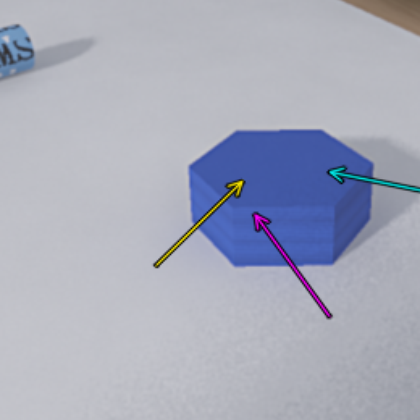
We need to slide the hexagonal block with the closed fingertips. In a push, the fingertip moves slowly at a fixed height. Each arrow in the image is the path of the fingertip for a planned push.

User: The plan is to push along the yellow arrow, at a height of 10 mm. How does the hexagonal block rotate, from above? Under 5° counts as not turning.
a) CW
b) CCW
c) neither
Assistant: a
